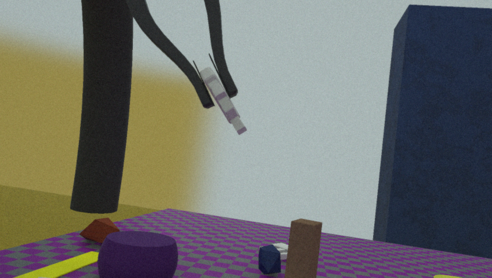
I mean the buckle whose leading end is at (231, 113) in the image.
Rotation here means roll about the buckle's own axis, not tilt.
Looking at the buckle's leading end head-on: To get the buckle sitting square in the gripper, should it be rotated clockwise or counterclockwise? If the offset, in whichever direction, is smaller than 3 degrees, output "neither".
clockwise

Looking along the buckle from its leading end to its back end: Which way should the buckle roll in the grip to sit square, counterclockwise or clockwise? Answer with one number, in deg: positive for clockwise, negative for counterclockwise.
6

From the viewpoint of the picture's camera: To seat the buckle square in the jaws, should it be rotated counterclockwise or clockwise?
clockwise
